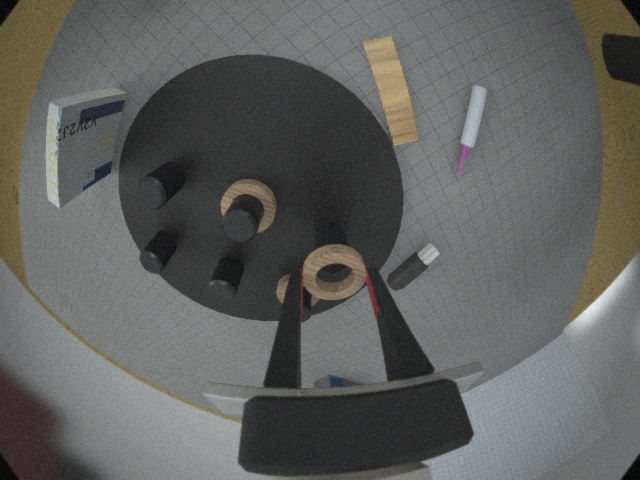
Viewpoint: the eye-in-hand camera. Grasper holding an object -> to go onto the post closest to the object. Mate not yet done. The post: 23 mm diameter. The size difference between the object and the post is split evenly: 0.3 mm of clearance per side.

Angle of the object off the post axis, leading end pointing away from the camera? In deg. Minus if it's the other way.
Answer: 1.0

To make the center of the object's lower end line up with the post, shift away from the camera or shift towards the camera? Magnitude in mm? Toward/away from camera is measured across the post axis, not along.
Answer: 1.2 mm towards

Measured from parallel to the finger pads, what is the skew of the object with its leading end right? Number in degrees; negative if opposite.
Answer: -0.3

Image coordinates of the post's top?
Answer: (333, 261)

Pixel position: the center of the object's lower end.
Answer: (333, 269)

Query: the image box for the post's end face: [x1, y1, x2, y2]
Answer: [318, 250, 347, 272]

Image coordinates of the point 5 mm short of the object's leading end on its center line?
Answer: (334, 274)

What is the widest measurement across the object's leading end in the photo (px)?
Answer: 61

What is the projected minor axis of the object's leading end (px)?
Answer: 46

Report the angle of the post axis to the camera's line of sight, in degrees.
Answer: 40.4

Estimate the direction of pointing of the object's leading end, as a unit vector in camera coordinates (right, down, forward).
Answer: [-0.04, -0.56, 0.83]

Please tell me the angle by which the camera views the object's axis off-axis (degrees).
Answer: 41.1

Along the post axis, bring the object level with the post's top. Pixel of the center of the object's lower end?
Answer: (333, 263)

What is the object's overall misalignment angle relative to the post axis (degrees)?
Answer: 1.7
